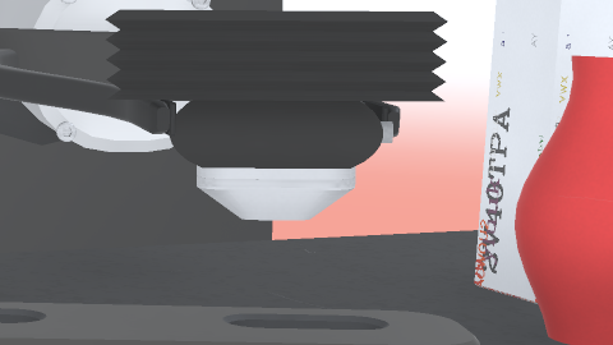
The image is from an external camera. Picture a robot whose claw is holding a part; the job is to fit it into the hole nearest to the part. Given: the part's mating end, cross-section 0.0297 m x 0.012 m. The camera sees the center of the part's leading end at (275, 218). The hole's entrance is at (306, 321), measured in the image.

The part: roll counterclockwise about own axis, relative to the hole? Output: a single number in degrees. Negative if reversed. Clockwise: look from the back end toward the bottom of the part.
-8
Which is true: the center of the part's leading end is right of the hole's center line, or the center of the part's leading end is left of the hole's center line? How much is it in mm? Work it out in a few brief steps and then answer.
Bottom at (275, 218), hole at (306, 321)
Gap along the axis ≈ 19.1 mm
Pushed straight in, it lands at (271, 317)
Its miss has a component of 35.2 px left
Scale that way ≈ 5.24 px/mm
Offset = 35.2 / 5.24 = 6.7 mm
=> Left, 6.7 mm
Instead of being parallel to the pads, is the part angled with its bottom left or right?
Right
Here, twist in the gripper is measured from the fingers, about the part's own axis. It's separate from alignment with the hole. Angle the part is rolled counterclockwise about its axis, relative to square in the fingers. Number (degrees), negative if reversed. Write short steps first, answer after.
Across its bottom, its midline runs from (241, 218) to (310, 218)
Square in the fingers, that would run from (242, 219) to (308, 217)
So it's rolled about 20° clockwise
=> -20
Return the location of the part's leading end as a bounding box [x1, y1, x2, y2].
[241, 216, 310, 220]
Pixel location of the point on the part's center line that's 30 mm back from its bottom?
(276, 55)
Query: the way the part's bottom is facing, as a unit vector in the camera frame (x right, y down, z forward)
[-0.01, 0.97, 0.23]
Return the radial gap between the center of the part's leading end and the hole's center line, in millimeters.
7.0 mm
